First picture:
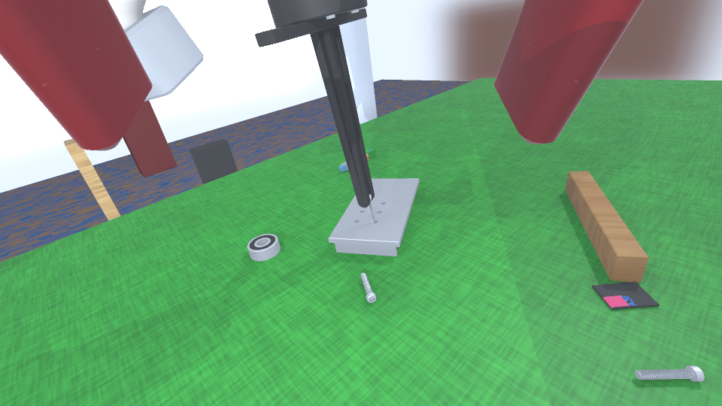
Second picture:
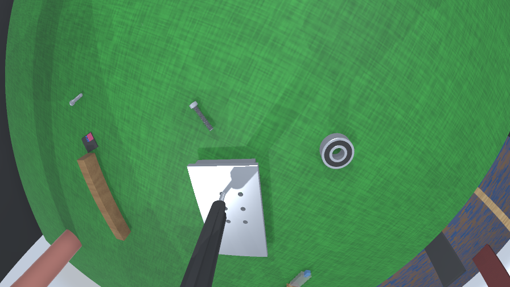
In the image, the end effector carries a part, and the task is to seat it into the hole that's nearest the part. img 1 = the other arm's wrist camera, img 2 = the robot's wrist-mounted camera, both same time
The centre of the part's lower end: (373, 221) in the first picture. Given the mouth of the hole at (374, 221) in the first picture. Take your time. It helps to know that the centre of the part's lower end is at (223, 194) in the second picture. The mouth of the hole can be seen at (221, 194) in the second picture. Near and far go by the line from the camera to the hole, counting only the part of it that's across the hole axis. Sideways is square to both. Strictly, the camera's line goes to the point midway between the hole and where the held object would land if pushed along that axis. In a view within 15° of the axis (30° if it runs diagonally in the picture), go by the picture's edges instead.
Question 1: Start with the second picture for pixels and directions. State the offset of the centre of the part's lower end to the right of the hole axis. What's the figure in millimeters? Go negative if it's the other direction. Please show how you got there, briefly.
Tip at (223, 194), hole at (221, 194)
Gap along the axis ≈ 0.3 mm
Pushed straight in, it lands at (223, 193)
Its miss has a component of 1.2 px to the right
Scale that way ≈ 1.26 px/mm
Offset = 1.2 / 1.26 = 1.0 mm
Final answer: 1.0
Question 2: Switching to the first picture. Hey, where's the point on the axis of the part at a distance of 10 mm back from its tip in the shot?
(370, 211)
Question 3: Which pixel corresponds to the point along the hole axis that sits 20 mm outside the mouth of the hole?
(372, 200)
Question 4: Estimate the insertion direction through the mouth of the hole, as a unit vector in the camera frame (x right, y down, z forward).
[0.14, 0.87, 0.47]
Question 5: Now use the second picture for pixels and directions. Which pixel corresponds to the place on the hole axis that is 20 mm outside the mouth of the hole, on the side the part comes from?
(215, 210)
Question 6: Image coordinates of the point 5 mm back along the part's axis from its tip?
(222, 197)
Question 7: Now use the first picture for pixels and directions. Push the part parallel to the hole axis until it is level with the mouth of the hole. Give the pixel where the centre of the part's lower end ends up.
(373, 221)
